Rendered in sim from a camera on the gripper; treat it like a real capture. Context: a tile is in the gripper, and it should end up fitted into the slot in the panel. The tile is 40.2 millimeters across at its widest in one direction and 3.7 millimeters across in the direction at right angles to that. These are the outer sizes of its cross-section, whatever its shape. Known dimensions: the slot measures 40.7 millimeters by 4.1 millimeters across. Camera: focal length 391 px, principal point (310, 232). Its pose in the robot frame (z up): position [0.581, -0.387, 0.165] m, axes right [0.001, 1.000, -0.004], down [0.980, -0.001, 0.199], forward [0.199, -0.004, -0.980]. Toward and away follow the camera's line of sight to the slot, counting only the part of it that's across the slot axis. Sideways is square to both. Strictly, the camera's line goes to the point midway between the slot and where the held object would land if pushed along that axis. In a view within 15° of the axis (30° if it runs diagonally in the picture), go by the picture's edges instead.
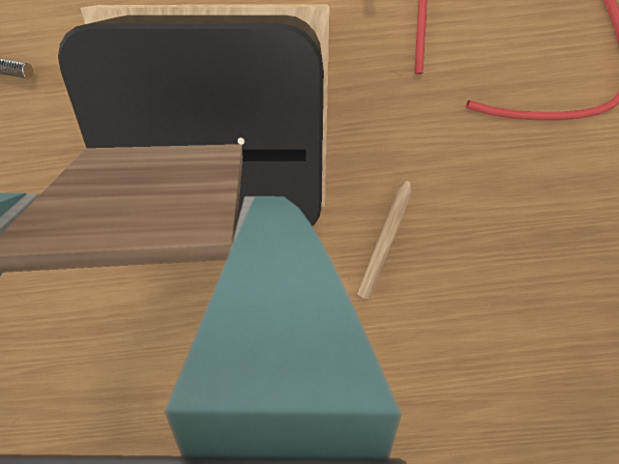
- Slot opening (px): (242, 155)
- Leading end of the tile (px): (166, 152)
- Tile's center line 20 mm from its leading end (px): (149, 186)
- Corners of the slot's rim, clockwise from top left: (178, 149), (306, 149), (306, 161), (180, 161)
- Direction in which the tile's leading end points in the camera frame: [-0.11, -0.55, 0.83]
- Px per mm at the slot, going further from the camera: 2.9
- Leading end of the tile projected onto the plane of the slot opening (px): (185, 129)
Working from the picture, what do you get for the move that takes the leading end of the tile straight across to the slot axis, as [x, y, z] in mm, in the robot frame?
[7.9, 16.9, -3.2]
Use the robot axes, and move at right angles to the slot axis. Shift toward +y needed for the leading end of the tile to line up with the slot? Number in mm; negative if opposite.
16.9
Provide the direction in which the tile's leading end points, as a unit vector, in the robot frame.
[-0.38, -0.11, -0.92]
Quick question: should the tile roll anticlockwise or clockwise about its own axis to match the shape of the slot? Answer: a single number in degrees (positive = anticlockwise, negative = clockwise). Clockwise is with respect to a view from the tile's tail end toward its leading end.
1
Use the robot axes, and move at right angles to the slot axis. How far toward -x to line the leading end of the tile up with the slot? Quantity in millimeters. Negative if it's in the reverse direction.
-7.9
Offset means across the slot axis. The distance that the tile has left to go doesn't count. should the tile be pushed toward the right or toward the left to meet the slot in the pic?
toward the right
